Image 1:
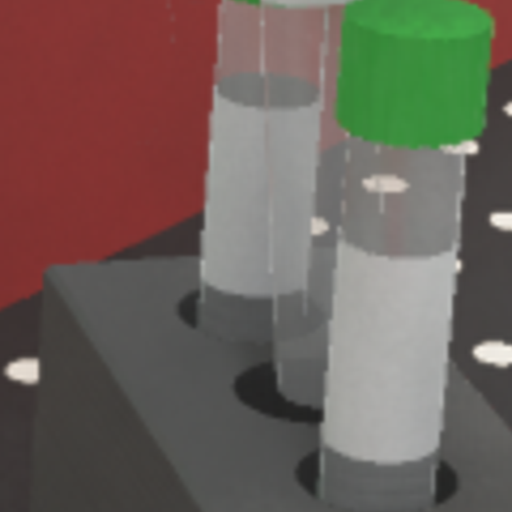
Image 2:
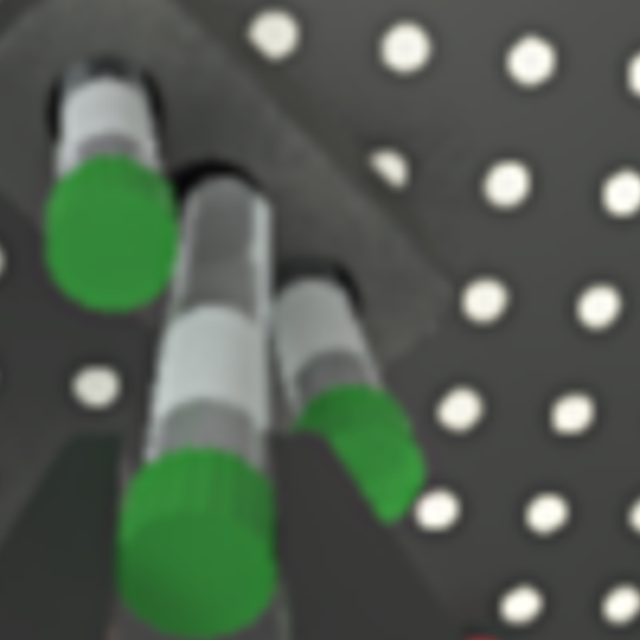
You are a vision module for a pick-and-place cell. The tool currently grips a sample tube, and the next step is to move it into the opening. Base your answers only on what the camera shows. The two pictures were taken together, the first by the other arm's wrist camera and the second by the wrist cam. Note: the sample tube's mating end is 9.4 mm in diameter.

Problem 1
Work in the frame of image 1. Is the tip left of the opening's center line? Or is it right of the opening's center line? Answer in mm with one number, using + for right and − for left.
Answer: 1.8

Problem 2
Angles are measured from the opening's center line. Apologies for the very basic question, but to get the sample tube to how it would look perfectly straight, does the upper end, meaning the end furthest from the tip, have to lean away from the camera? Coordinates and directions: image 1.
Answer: No
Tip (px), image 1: (332, 389)
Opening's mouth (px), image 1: (311, 390)
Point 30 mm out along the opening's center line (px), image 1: (338, 58)
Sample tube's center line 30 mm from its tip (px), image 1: (319, 49)
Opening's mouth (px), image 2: (208, 212)
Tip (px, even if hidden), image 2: (226, 214)
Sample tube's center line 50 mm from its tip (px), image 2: (207, 432)
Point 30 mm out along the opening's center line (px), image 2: (234, 325)
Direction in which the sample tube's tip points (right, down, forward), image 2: [0.05, -0.27, 0.96]
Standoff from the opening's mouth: 0.7 mm
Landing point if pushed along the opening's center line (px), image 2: (225, 212)
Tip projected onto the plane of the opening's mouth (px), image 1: (331, 396)
